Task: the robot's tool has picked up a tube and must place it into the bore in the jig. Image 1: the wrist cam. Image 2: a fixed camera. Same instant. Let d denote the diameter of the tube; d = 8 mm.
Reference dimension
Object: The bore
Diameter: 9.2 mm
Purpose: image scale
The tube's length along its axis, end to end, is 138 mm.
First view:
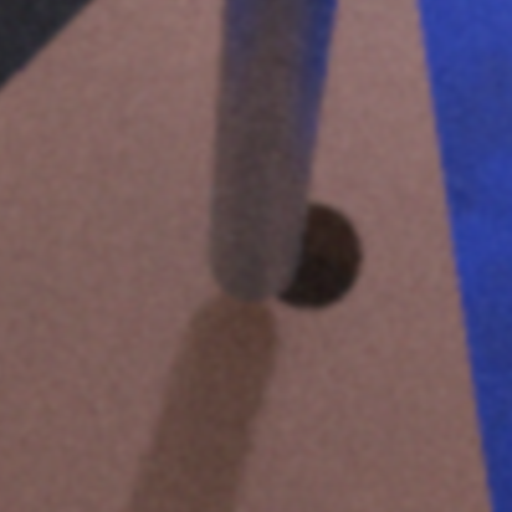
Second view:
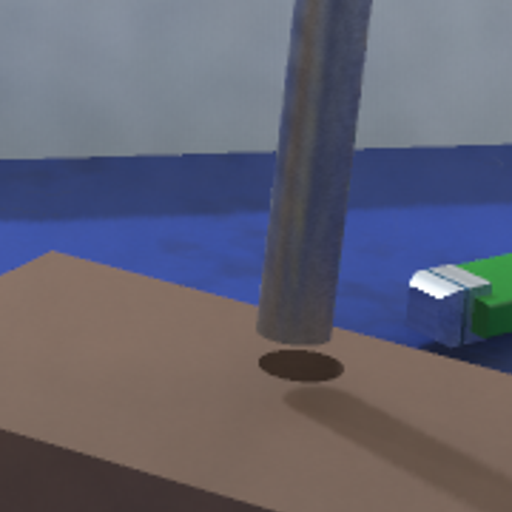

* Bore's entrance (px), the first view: (310, 255)
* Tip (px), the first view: (253, 252)
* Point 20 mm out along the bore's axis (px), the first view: (310, 165)
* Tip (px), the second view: (293, 333)
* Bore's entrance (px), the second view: (301, 365)
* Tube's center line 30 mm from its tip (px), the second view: (326, 55)
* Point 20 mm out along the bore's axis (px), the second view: (317, 187)
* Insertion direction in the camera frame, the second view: [-0.08, 0.96, 0.27]
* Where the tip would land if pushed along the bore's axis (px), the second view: (289, 382)
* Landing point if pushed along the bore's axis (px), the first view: (254, 275)
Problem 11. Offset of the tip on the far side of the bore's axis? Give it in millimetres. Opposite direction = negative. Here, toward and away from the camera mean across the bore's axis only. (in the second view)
-5.0
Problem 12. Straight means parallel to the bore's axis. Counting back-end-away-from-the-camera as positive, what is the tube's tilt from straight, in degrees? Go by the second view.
3 degrees
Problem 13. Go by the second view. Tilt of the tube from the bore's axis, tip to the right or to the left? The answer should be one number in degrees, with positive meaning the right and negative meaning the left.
-2
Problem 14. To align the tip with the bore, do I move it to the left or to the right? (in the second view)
Right
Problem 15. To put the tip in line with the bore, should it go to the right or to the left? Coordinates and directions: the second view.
Right
